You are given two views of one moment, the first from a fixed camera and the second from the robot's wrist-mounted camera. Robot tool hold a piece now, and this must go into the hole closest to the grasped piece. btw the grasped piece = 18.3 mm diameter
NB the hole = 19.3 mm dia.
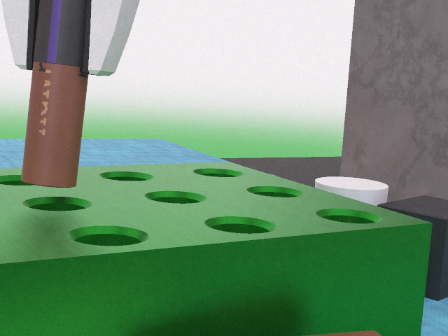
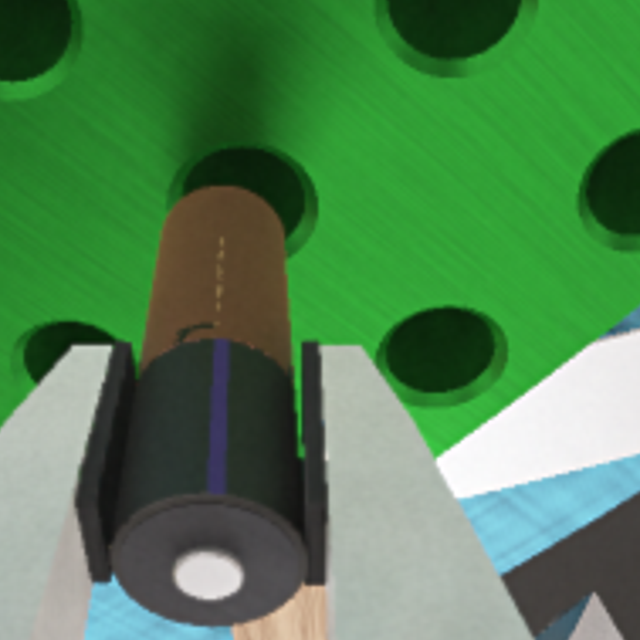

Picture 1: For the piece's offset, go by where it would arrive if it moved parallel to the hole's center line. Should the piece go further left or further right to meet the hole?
right
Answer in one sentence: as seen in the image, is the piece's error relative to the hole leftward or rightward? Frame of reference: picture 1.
Its error is leftward.
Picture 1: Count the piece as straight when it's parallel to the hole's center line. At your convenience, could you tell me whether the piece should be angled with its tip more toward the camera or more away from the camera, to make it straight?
Away
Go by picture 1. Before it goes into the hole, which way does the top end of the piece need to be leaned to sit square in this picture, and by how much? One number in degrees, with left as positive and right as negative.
5°
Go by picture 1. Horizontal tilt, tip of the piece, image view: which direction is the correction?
Right
